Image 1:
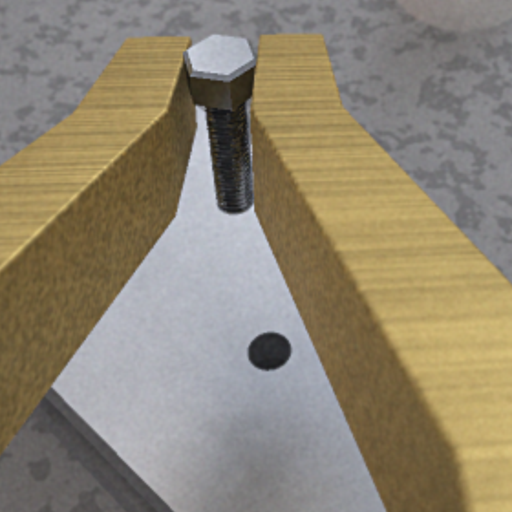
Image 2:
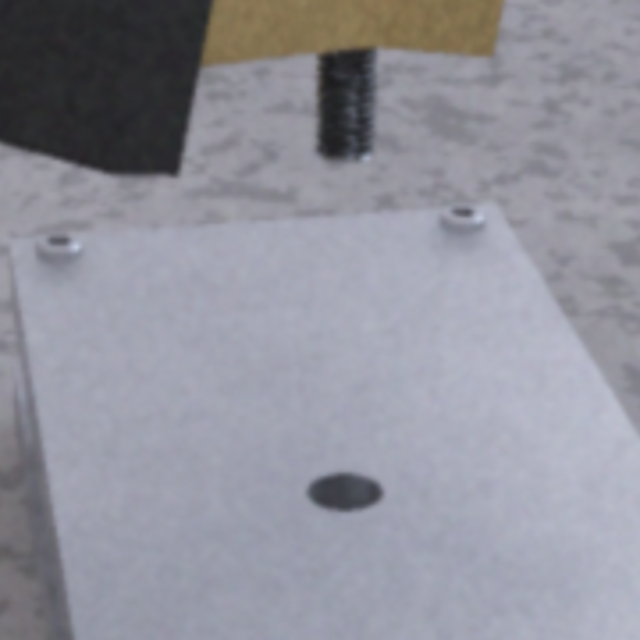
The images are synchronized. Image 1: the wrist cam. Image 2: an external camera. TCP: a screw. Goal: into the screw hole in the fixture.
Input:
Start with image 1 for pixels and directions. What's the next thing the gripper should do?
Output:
Swing the screw's upper end 3 degrees towards the camera, pivoting on its tip. Move the screw 3.2 mm right and 5.6 mm towards the camera. Then push it straight in.
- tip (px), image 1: (235, 201)
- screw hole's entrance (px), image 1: (269, 351)
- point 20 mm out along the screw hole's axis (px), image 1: (263, 278)
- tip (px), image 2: (344, 154)
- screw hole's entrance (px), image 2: (344, 492)
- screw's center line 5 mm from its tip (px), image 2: (345, 104)
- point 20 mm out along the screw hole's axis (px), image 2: (345, 302)
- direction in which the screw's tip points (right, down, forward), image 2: [-0.02, 0.97, 0.23]
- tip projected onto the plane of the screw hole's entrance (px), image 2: (343, 459)
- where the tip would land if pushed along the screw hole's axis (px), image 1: (248, 325)
